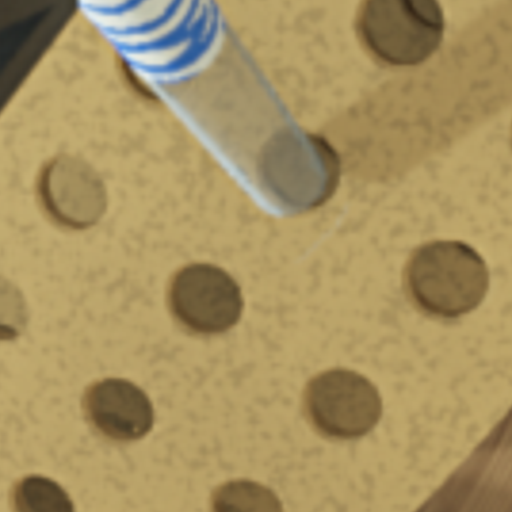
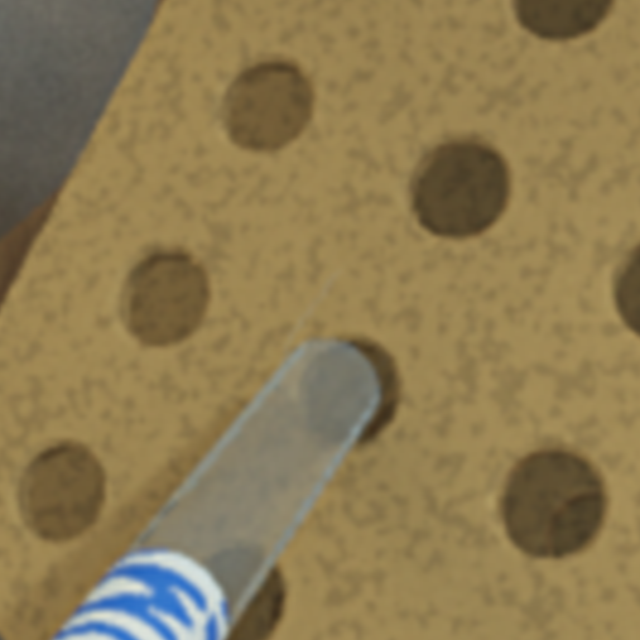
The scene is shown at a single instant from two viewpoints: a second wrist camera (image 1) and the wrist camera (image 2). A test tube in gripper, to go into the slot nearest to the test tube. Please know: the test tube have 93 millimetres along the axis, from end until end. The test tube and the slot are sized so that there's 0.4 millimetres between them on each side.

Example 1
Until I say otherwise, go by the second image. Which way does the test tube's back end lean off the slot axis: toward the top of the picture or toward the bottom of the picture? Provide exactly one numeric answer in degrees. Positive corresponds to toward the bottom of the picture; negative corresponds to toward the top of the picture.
34
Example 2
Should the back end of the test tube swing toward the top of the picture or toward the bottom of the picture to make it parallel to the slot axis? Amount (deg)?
Up, 34°
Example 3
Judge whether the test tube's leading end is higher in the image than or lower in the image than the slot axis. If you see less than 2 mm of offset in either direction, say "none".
none
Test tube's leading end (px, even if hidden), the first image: (289, 180)
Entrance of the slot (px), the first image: (299, 172)
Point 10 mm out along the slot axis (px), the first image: (273, 195)
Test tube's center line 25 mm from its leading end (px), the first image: (235, 112)
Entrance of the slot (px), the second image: (344, 391)
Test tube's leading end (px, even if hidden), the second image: (333, 382)
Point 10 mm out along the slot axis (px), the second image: (309, 367)
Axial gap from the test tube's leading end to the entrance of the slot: 4 mm
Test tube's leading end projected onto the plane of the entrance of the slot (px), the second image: (345, 391)
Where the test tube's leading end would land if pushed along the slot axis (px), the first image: (298, 172)
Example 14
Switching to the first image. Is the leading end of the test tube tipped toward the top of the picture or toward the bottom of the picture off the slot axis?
Down
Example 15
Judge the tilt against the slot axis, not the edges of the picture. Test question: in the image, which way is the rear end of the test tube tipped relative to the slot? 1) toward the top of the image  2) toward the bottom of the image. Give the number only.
1
